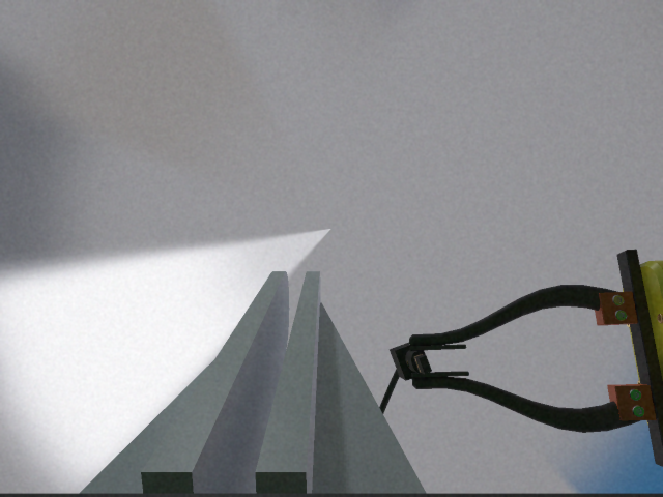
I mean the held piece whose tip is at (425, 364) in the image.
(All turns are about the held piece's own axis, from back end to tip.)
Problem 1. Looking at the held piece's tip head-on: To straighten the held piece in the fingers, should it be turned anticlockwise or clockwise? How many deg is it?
clockwise, 18 degrees

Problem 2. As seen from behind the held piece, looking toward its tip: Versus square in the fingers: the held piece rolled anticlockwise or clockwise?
clockwise

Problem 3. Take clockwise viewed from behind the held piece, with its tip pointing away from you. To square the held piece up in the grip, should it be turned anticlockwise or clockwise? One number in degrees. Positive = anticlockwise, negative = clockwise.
18
